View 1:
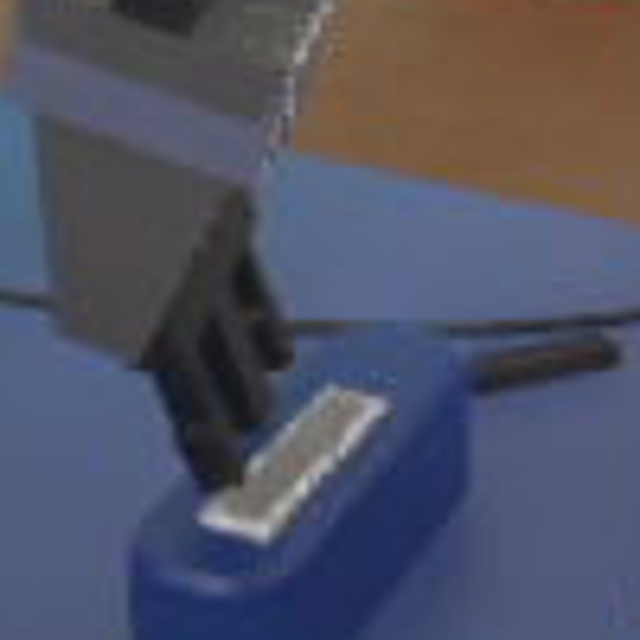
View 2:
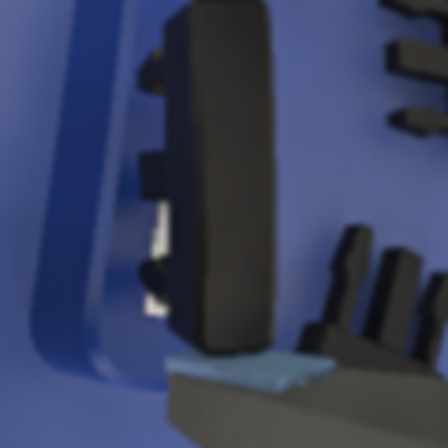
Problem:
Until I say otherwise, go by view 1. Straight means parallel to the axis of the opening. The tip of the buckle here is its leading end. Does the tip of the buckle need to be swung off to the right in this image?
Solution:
No.

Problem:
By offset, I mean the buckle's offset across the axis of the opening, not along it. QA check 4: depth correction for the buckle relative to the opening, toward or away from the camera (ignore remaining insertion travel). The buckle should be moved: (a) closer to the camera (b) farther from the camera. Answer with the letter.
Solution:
a

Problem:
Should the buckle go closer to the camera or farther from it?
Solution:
Closer

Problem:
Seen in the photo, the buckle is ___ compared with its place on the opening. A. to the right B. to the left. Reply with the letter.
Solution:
B

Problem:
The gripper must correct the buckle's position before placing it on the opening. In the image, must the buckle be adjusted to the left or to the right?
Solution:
To the right

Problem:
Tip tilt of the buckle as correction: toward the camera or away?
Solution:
As correction, the tip should be tilted 3° toward the camera.

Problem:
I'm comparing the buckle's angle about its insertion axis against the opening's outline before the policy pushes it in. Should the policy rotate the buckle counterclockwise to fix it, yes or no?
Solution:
No.

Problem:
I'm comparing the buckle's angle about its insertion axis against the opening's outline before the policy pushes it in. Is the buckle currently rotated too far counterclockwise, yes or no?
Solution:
Yes.

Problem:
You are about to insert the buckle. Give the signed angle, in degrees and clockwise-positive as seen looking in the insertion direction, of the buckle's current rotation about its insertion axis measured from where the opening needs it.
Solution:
-12°
